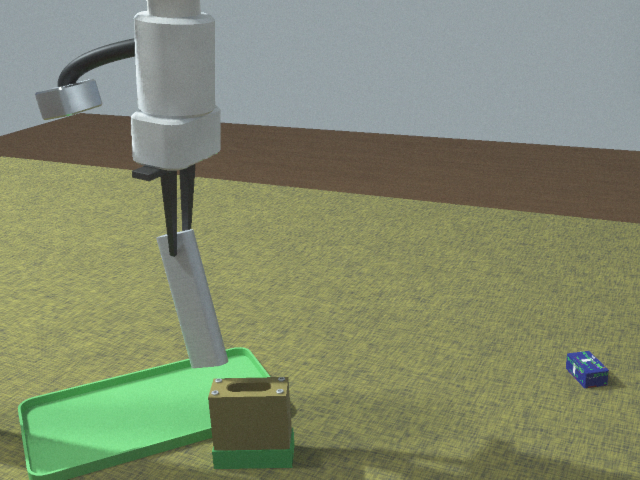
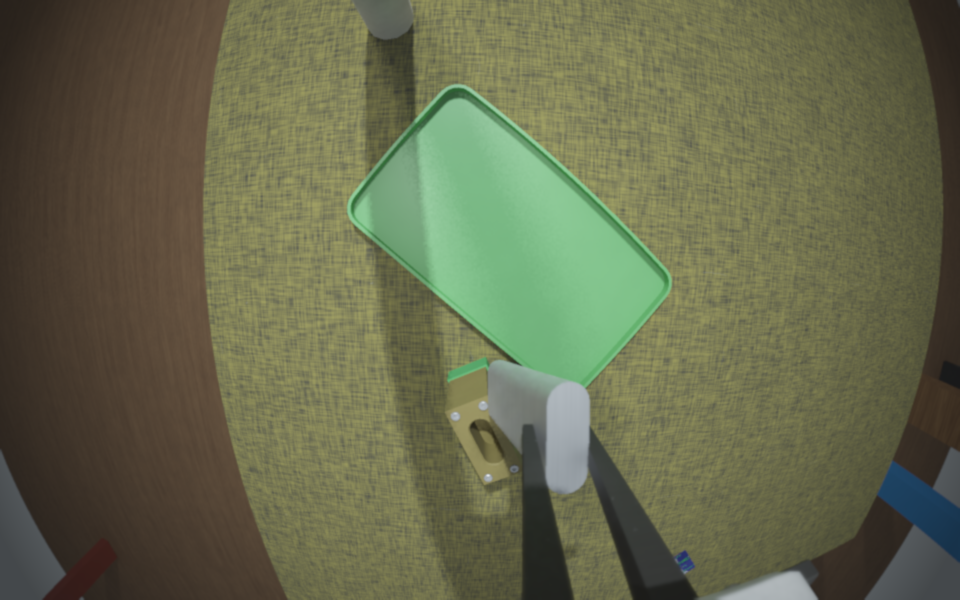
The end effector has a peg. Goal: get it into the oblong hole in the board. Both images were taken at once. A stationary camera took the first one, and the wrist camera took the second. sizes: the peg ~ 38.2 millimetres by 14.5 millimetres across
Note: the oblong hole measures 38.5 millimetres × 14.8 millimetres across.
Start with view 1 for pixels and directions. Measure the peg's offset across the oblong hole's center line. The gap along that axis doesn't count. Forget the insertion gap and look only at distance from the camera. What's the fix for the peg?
Move it toward the camera.

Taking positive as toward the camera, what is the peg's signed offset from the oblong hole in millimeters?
-30.4 mm

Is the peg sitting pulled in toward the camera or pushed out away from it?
Pushed out away from the camera, 30.4 mm.

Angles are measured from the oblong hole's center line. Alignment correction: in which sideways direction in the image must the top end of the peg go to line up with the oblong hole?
Right

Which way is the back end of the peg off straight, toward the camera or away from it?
Away from the camera, by 15°.

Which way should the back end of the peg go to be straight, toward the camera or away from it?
Toward the camera, by 15°.

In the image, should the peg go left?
No

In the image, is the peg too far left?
Yes

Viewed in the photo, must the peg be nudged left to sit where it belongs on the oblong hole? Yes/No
No
